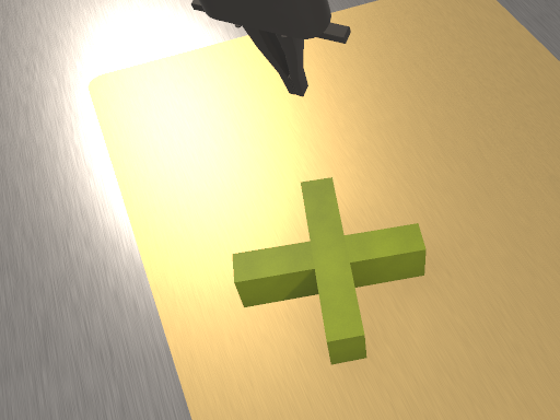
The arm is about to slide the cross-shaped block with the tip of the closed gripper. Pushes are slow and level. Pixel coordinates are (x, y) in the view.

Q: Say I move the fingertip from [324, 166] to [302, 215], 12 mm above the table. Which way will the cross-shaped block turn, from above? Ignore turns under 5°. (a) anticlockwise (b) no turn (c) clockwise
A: a
